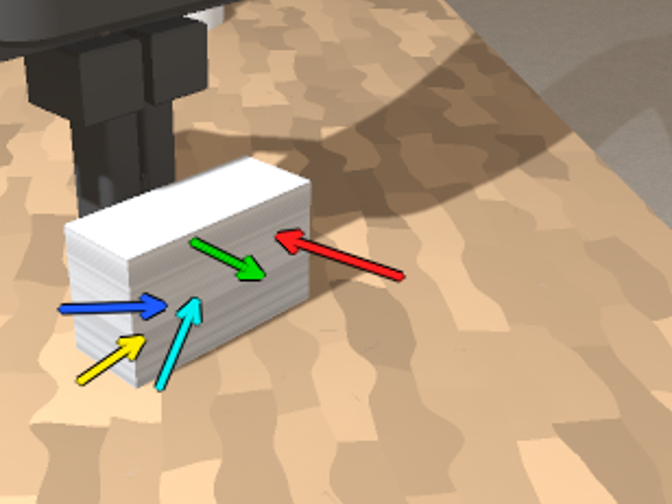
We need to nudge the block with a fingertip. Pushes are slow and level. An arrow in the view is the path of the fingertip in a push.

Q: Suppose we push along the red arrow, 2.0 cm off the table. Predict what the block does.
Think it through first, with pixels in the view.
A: The push goes from (400, 276) to (280, 236).
In the view, it goes mostly left.
The center of mass is at (194, 264). Projected to the push's height, it's at (195, 272).
The push's line passes above the center of mass.
Pushing left, above the center of mass, turns it counterclockwise.
Answer: It slides, and turns counterclockwise by about 25° (seen from above).
